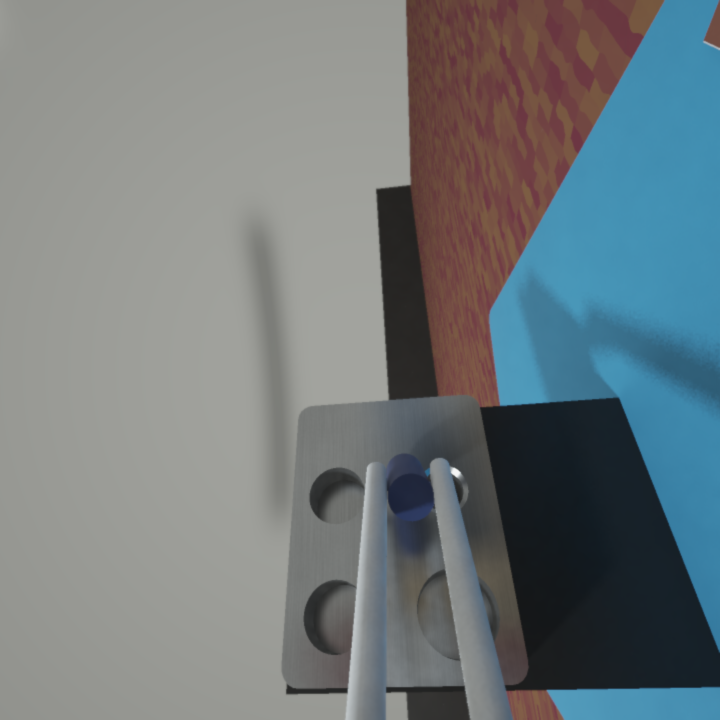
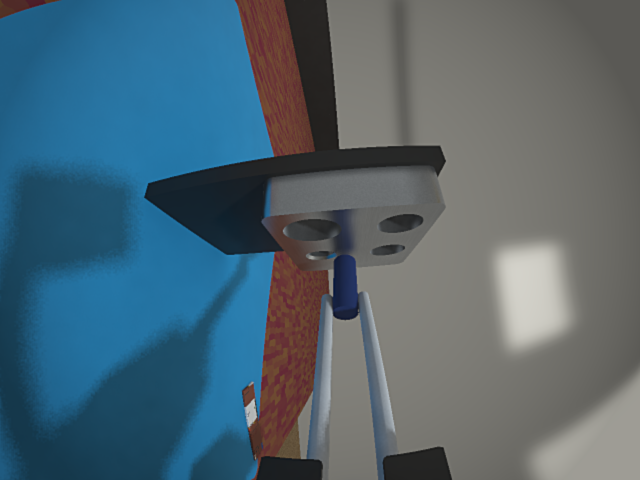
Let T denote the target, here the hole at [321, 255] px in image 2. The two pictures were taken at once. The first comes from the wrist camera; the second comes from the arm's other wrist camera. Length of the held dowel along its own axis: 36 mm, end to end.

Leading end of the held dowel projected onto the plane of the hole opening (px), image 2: (344, 256)
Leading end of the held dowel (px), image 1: (404, 471)

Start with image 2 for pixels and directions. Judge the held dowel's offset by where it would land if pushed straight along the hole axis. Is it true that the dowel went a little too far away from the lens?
Yes

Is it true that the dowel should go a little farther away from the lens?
No
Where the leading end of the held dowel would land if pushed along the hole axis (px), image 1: (404, 474)
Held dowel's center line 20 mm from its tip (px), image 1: (407, 484)
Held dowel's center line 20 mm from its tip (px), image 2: (345, 288)
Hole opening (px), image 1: (442, 489)
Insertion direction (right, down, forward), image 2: [-0.05, -0.94, 0.34]

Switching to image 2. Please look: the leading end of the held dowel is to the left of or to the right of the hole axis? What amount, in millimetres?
Right, 14 mm

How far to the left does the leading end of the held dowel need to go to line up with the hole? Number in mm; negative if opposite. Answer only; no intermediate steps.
14
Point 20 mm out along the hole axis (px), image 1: (445, 470)
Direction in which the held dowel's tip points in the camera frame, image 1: [0.04, 0.04, 1.00]

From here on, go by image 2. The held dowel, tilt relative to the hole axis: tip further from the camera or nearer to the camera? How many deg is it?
Further, 30 degrees

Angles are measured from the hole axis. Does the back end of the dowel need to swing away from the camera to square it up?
Yes
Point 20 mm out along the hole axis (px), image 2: (323, 289)
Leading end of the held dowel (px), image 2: (344, 262)

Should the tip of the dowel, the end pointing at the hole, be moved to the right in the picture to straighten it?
No

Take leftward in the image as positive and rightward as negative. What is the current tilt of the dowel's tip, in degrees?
-4°

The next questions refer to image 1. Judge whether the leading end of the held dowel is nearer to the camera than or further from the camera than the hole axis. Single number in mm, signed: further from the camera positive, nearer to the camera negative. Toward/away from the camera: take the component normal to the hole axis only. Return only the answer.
5

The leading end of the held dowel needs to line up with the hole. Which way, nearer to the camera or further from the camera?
Nearer
